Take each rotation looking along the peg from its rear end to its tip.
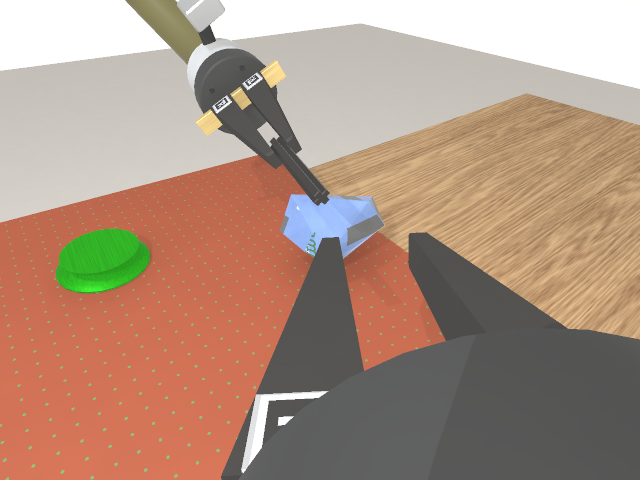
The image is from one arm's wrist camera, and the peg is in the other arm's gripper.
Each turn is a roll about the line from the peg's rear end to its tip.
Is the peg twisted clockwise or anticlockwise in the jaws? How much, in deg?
Clockwise, 14 degrees
